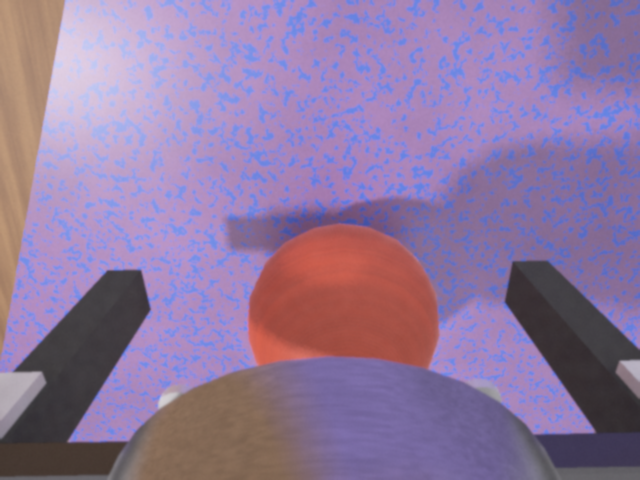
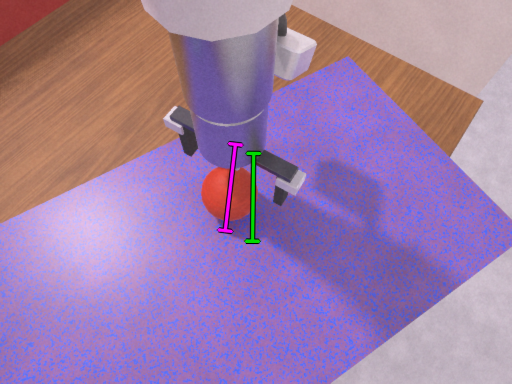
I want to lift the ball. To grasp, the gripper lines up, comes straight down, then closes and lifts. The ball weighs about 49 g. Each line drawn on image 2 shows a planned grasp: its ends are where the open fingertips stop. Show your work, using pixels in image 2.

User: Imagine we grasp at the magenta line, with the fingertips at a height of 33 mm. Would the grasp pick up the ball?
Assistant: Open fingertips: (225, 230) and (235, 144)
Way in: clear.
The fingers overlap it by 21 mm from their tips.
Width at the pads: 51 mm
Once gripped, the pads press on it about 10° from head-on.
Weight: about 49 g
Center of mass: (229, 192), 1 mm horizontally from the middle of where it's gripped
The pads can hold that.
Answer: Yes.
